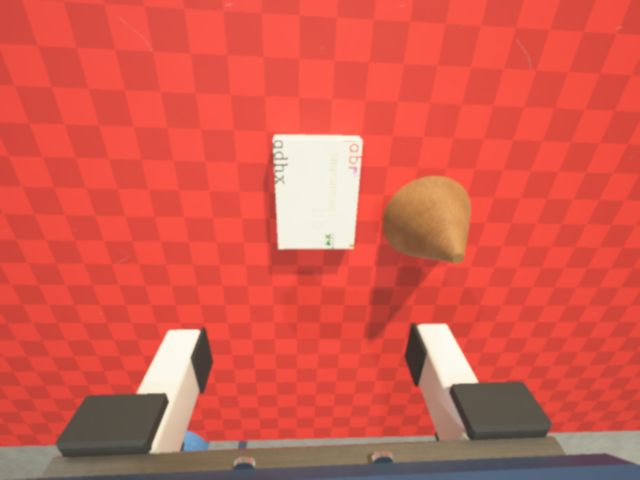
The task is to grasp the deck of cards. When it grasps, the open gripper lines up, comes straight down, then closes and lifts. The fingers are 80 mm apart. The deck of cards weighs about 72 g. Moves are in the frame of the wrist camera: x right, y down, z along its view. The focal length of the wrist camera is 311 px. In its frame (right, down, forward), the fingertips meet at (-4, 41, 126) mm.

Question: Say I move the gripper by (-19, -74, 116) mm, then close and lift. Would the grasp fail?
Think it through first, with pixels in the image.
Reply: Open fingertips: (237, 198) and (341, 198)
Their height above the table: 8 mm
Way in: a finger hits the deck of cards at (344, 190).
Answer: Yes.

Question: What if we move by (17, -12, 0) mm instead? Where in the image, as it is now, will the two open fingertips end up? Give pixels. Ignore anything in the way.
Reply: (251, 314) and (447, 310)

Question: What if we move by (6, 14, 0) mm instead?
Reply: (225, 378) and (422, 372)
